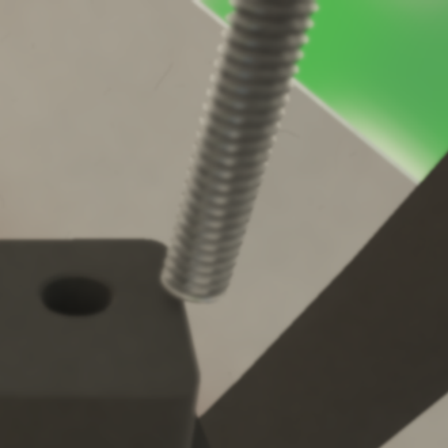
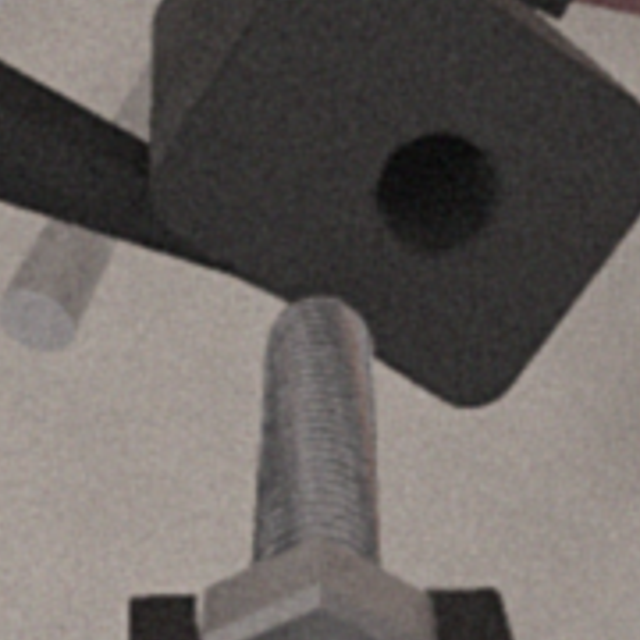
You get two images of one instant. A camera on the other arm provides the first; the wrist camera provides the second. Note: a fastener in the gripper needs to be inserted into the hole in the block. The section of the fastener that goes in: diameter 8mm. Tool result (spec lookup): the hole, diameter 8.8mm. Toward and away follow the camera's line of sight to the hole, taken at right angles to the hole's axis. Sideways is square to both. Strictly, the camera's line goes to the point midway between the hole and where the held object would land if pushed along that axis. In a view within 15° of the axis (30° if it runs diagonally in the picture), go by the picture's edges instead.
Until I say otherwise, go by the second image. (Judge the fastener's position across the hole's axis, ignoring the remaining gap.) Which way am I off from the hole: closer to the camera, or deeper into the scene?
Deeper into the scene.

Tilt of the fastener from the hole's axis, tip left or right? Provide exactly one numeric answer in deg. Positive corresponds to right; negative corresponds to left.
6

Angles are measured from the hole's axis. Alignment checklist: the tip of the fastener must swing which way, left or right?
left

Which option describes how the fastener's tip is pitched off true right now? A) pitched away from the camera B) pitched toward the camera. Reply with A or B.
B

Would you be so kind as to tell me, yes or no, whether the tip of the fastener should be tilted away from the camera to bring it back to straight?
Yes
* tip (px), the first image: (193,285)
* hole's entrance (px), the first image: (76,293)
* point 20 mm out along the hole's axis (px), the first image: (80,136)
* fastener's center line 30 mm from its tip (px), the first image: (268,22)
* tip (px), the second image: (318,343)
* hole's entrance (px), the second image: (436,194)
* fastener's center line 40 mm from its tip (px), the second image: (315,619)
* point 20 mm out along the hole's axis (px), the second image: (476,267)
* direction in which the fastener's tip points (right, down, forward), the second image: [0.09, -0.47, 0.88]
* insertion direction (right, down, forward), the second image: [0.02, -0.38, 0.93]
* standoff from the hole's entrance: 1.9 mm
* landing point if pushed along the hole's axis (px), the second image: (316,336)
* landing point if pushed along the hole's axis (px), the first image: (191,298)
